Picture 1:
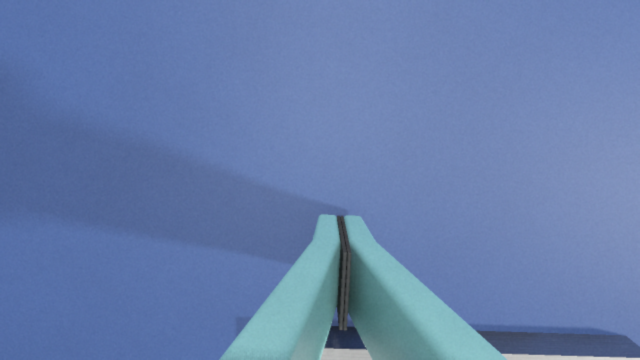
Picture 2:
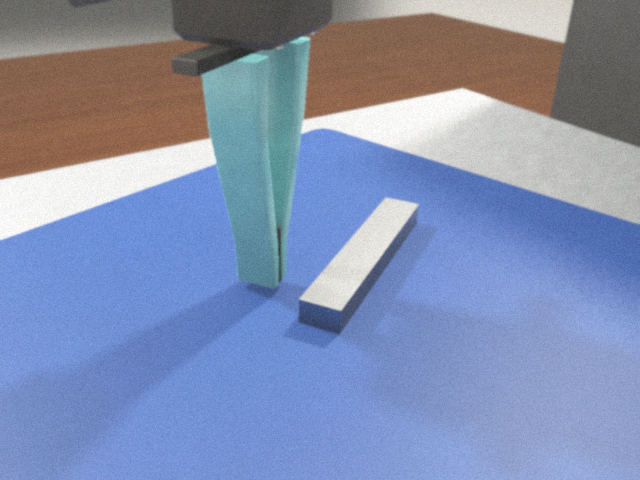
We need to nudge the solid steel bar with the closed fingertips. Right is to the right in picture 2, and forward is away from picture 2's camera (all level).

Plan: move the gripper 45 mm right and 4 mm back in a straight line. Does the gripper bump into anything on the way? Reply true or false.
true
